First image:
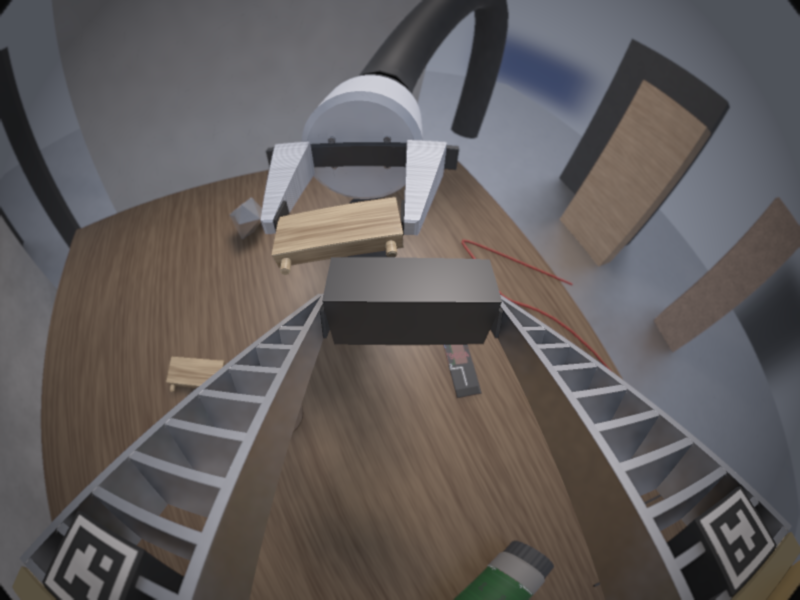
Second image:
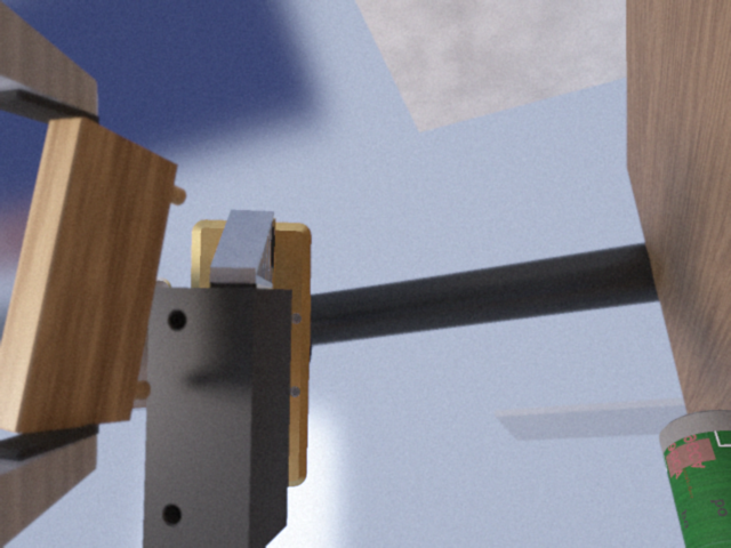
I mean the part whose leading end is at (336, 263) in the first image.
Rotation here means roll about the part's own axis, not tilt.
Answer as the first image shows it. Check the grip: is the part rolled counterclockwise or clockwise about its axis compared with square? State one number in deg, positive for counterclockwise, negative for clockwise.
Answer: 5
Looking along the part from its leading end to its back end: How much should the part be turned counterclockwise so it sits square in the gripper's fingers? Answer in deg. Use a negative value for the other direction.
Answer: -5
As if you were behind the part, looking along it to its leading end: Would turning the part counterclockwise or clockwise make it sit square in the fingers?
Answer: Counterclockwise
